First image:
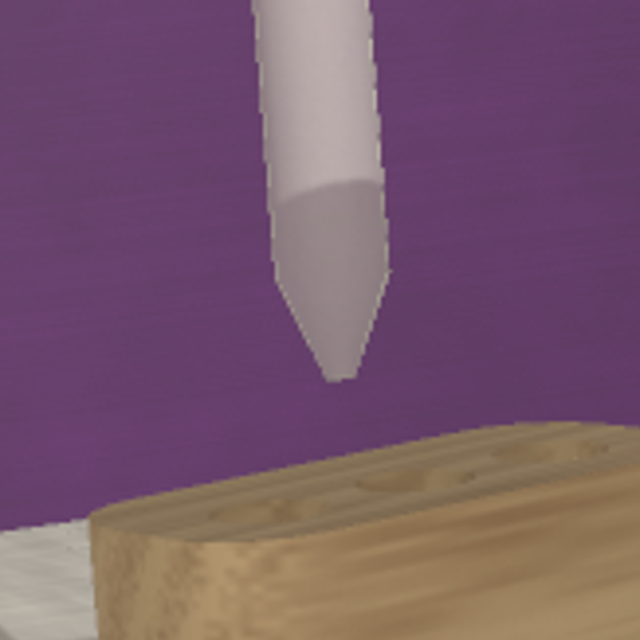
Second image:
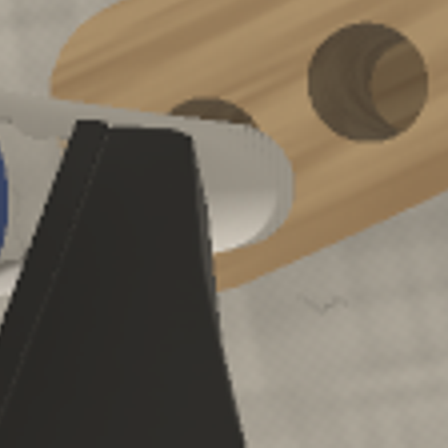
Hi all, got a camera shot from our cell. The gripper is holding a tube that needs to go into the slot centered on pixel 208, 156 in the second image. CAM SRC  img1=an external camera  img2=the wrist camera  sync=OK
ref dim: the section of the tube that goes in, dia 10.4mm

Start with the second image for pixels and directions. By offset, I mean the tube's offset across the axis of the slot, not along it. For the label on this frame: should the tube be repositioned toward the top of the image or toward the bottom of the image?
Top

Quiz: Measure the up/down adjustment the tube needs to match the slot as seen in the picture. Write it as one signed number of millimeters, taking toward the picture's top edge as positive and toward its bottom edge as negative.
+1.7 mm

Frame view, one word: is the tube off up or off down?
down

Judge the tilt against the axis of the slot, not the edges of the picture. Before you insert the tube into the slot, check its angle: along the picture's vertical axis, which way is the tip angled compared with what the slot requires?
Down

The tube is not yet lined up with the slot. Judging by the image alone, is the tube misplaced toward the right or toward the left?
Toward the right

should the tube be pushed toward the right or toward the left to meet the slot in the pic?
toward the left

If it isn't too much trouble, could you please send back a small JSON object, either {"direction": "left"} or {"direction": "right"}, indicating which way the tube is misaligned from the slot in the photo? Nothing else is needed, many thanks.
{"direction": "right"}
